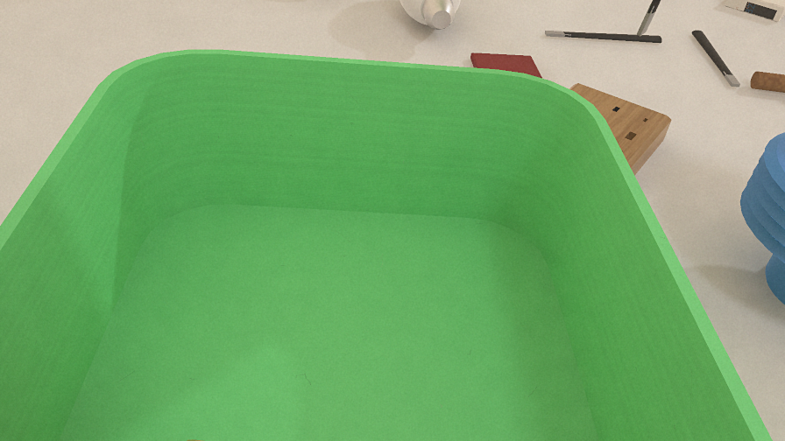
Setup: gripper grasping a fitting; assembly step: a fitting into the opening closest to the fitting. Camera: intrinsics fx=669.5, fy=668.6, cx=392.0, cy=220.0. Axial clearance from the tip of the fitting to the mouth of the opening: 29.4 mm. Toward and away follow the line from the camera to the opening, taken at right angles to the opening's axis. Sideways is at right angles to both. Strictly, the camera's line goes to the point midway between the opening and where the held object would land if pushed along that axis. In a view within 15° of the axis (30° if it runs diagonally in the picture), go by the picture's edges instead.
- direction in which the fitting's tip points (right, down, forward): [-0.08, 0.59, 0.80]

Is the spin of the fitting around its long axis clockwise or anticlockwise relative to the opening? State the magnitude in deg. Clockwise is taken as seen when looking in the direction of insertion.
Unclear from this view: probably between 45° clockwise and 4° clockwise. I'd look again from closer, or from another side.

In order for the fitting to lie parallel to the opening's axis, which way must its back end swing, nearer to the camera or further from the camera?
further

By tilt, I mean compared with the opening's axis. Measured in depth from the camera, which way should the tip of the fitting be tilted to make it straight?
Toward the camera
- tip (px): [641, 33]
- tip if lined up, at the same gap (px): [642, 31]
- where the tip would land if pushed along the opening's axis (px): [615, 111]

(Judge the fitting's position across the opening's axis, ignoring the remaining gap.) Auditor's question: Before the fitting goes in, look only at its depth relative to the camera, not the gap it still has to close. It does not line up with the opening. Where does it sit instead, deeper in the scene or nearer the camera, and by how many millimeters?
Nearer the camera, 2.1 mm

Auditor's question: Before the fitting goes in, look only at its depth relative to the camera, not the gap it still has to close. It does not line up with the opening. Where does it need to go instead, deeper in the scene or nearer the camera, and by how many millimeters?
Deeper in the scene, 2.1 mm
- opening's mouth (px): [616, 109]

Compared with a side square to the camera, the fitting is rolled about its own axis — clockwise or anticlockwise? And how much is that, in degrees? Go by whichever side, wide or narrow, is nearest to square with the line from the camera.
Unclear from this view: somewhere between 52° clockwise and 11° clockwise. I'd look again from closer, or from another side.
